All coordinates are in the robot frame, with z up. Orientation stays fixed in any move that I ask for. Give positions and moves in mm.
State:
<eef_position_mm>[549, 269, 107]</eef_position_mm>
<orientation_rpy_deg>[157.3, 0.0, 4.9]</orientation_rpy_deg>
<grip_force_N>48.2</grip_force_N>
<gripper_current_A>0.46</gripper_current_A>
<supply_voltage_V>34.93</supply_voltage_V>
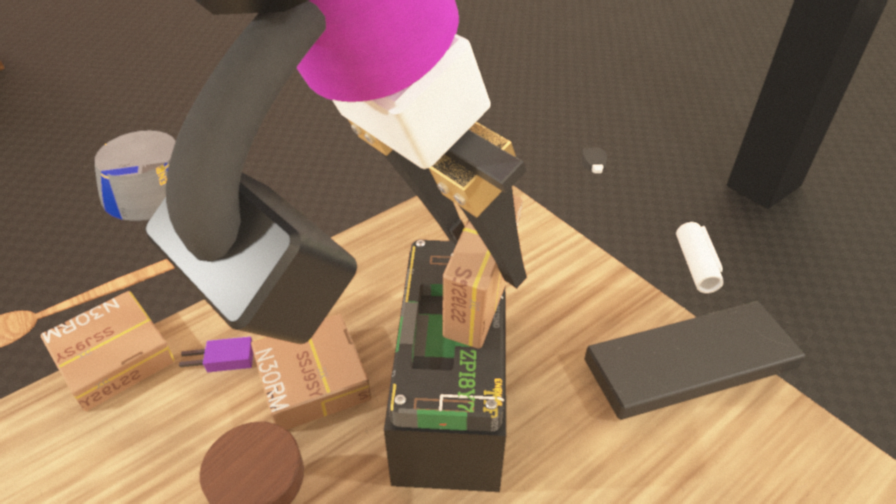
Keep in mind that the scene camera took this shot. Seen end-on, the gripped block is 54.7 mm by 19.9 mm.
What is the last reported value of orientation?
[157.3, 0.0, 4.9]

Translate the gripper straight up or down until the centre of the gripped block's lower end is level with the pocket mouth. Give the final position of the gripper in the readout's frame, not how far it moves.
[549, 269, 102]
